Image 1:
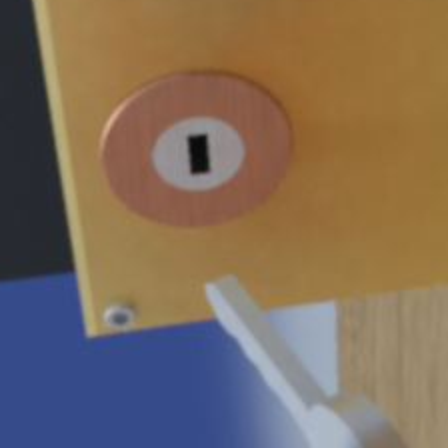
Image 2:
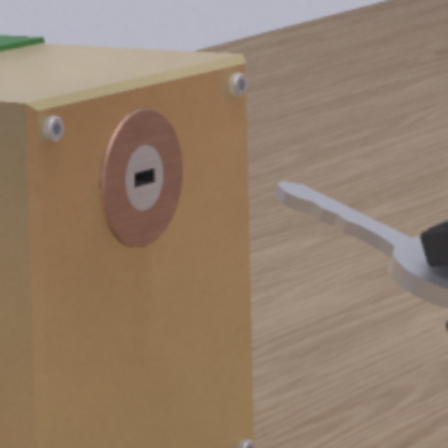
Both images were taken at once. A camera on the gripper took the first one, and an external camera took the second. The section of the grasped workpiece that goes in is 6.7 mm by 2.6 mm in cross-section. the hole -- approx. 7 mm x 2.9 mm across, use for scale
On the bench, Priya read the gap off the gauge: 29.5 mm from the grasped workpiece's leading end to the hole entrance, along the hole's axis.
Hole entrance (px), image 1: x=198, y=154
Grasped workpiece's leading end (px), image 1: x=215, y=285
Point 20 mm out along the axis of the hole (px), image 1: x=210, y=242
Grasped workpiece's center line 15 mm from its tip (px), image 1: x=272, y=360
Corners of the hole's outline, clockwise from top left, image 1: x=186, y=135, x=207, y=133, x=210, y=172, x=190, y=175
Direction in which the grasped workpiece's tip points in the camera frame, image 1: [-0.58, -0.44, 0.68]
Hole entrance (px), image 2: x=144, y=177
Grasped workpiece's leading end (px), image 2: x=278, y=188
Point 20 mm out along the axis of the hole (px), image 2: x=233, y=185
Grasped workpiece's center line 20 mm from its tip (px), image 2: x=368, y=232
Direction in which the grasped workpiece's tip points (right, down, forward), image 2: [-0.69, -0.40, 0.61]
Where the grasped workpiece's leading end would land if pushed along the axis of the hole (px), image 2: x=146, y=177
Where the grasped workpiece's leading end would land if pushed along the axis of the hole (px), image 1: x=198, y=150
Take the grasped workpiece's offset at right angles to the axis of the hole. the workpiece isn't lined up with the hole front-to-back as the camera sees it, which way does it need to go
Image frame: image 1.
back, away from the camera
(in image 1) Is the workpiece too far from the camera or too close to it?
Too close to the camera, by 1 mm.
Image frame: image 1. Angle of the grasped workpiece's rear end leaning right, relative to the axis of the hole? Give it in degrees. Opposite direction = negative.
+20
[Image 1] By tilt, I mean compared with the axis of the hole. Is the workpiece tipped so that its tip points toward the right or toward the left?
Its tip points toward the left.
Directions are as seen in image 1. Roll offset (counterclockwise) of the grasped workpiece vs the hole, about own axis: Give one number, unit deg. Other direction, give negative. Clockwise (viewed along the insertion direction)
+4
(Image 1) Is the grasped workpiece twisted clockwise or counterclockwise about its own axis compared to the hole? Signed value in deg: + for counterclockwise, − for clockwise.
+4
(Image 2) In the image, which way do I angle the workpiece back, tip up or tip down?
Tip down
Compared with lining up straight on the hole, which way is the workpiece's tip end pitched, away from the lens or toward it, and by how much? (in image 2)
Toward the lens, 4°
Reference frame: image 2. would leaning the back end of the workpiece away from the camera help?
no
